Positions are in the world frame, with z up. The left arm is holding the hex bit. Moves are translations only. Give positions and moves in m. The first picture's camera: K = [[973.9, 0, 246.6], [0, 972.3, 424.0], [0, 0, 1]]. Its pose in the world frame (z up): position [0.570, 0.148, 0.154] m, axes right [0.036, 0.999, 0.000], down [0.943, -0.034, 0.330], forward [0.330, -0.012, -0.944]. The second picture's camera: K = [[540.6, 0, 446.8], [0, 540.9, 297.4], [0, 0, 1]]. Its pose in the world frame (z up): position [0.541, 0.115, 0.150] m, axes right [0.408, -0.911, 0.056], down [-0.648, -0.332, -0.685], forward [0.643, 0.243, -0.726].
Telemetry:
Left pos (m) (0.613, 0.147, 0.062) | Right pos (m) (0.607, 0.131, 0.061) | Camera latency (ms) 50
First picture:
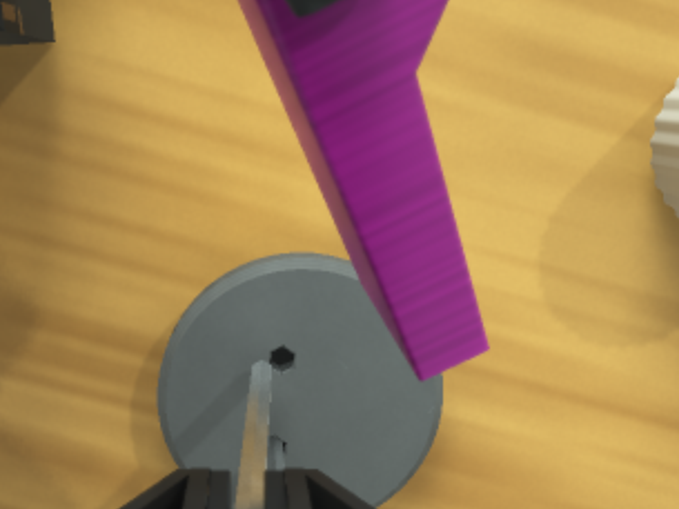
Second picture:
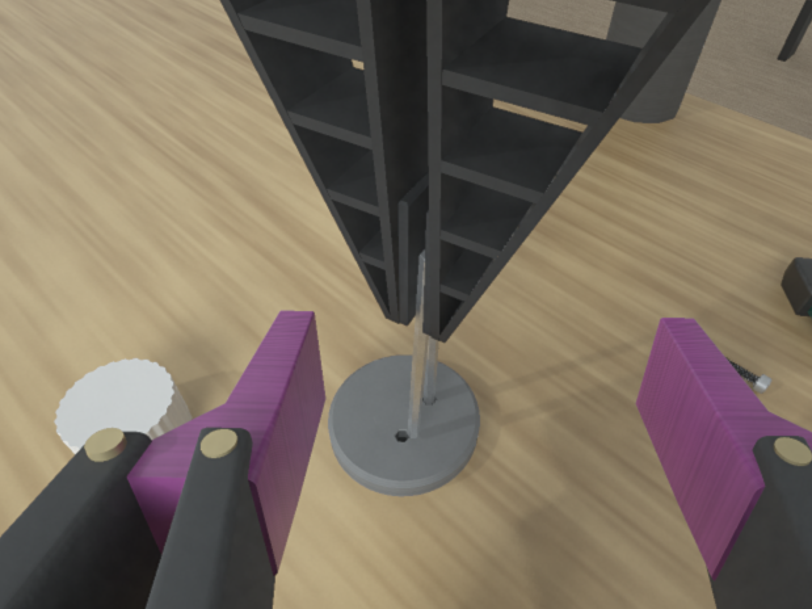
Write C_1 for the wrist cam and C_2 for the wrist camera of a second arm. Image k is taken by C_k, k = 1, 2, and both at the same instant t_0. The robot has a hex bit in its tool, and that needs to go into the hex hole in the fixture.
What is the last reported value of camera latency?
50 ms

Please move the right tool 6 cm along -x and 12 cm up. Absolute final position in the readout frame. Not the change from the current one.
(0.547, 0.131, 0.181)
